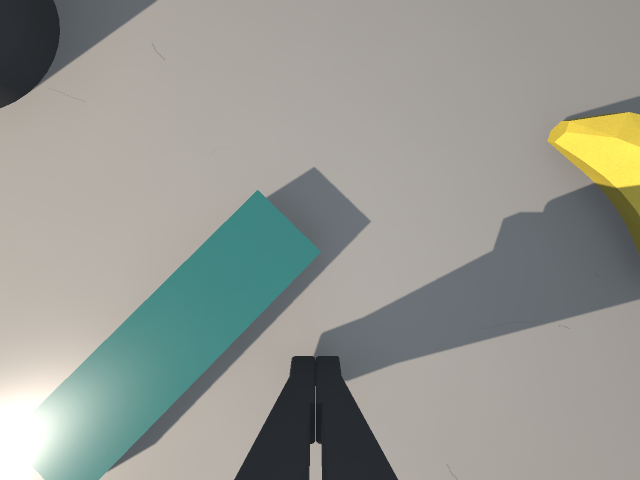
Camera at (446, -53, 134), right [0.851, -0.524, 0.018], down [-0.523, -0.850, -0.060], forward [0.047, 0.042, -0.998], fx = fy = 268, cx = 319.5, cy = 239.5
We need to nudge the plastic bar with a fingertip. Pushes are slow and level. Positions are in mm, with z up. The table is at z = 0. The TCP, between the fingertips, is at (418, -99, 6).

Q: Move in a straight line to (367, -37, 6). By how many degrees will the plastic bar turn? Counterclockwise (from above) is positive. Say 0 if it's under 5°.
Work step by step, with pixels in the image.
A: The push goes from (315, 373) to (151, 316).
In the image, it goes mostly left.
The center of mass is at (178, 336).
The push's line passes above the center of mass.
Pushing left, above the center of mass, turns it counterclockwise.
Answer: 26
